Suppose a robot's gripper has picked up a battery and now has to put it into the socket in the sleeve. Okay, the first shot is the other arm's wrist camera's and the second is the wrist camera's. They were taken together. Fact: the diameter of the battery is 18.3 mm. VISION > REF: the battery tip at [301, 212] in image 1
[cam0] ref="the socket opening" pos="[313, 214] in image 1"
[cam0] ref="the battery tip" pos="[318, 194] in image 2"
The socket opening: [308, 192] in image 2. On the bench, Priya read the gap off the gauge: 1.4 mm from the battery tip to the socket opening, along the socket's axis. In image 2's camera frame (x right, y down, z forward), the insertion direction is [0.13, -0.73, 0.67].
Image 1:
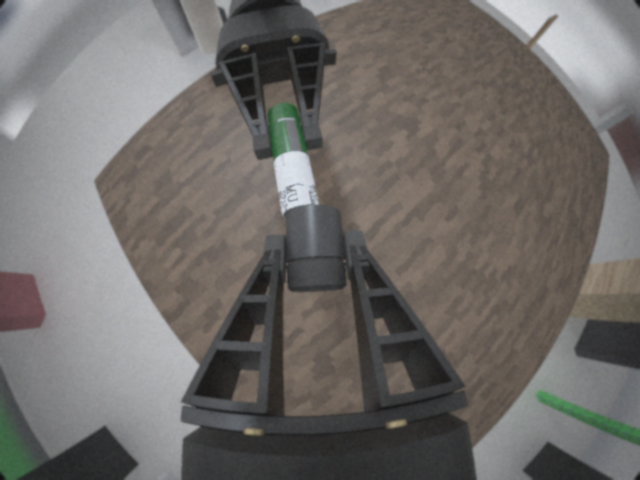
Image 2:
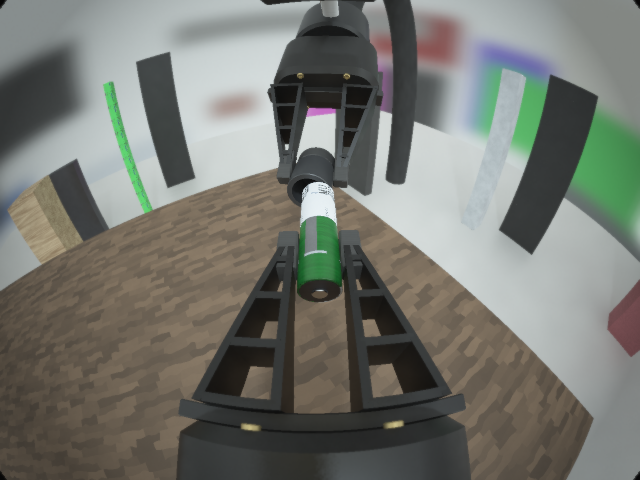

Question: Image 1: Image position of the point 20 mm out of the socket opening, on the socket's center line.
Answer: [311, 178]
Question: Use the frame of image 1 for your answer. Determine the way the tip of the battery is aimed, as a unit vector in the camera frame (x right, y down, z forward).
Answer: [0.20, 0.96, -0.21]
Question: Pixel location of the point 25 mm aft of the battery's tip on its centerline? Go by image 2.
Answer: [318, 223]
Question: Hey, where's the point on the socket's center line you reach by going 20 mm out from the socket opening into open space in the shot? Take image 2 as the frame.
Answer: [302, 215]
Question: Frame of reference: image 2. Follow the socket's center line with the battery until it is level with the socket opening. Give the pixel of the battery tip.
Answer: [318, 193]
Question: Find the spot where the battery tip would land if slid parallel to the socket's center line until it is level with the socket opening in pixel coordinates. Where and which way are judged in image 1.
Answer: [301, 215]
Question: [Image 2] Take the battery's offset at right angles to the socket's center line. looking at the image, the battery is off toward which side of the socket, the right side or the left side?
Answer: the right side
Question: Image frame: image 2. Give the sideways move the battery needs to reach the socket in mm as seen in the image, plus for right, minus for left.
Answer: -5.7 mm
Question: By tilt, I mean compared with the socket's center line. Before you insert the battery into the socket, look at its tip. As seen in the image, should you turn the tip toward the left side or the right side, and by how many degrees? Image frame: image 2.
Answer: The right side, 8 degrees
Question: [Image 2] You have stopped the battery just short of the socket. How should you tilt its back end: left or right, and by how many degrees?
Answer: Left, 8°
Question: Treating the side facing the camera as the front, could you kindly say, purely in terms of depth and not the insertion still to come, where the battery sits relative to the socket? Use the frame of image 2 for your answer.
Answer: In front of it
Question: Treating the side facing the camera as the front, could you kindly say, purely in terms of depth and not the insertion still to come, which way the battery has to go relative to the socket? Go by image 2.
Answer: Toward the back
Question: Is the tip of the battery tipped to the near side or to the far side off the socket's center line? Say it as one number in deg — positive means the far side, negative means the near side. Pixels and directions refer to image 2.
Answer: 4
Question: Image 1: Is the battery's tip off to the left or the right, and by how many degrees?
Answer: The right, 9°
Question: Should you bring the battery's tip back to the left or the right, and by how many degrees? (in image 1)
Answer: The left, 9°
